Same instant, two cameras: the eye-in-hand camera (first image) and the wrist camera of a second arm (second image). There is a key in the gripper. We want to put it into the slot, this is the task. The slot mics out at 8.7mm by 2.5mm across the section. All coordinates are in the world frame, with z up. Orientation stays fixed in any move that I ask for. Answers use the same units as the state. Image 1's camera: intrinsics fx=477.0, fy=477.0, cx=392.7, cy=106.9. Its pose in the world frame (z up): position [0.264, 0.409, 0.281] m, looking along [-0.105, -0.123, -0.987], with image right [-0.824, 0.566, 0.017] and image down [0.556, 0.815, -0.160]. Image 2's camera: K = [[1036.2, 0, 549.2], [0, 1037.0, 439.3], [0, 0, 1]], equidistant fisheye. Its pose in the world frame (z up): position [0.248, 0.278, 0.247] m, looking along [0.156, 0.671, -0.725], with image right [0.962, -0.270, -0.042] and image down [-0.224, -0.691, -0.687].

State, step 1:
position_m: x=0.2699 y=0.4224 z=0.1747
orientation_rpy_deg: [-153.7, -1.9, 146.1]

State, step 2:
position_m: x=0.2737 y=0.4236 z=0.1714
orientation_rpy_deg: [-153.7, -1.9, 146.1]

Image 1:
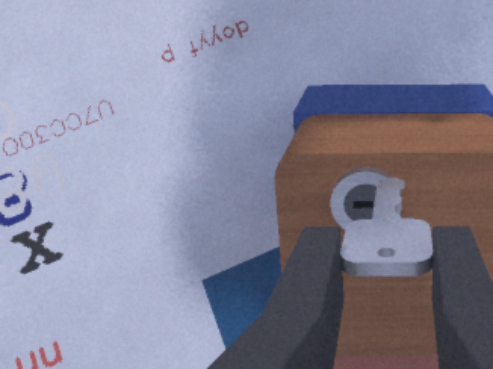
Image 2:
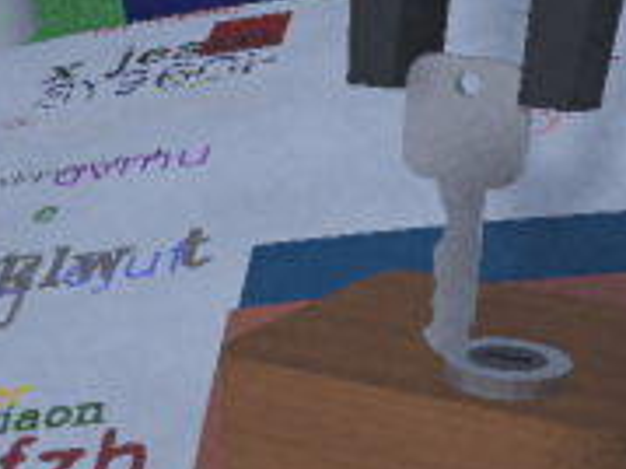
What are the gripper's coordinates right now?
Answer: x=0.2737 y=0.4236 z=0.1714
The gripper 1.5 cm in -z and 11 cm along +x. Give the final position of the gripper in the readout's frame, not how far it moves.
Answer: x=0.3837 y=0.4236 z=0.1564
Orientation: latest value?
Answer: [-153.7, -1.9, 146.1]
